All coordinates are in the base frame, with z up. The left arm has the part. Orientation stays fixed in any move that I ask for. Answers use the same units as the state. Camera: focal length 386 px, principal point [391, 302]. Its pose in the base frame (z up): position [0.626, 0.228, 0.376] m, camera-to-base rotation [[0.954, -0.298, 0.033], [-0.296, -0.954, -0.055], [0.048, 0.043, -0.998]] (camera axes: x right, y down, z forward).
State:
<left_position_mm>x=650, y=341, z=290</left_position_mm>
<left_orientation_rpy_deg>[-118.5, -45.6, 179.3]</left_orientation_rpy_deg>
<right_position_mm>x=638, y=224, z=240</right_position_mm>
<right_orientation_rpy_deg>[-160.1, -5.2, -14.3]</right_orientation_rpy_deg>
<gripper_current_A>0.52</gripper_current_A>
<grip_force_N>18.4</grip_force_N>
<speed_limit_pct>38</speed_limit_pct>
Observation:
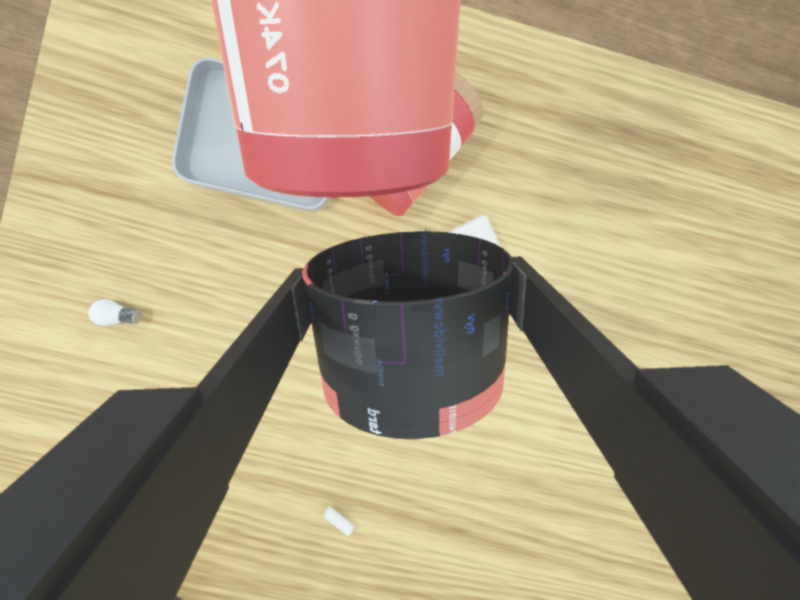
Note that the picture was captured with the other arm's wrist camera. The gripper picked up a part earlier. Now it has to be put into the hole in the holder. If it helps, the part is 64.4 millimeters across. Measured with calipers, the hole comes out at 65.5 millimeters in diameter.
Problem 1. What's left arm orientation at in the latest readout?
[-118.5, -45.6, 179.3]
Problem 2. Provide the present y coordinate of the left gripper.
341 mm
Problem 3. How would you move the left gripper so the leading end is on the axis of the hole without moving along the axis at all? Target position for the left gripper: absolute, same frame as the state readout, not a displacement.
x=665, y=333, z=301
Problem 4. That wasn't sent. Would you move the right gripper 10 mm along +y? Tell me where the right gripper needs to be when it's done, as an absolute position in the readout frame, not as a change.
x=638, y=234, z=240
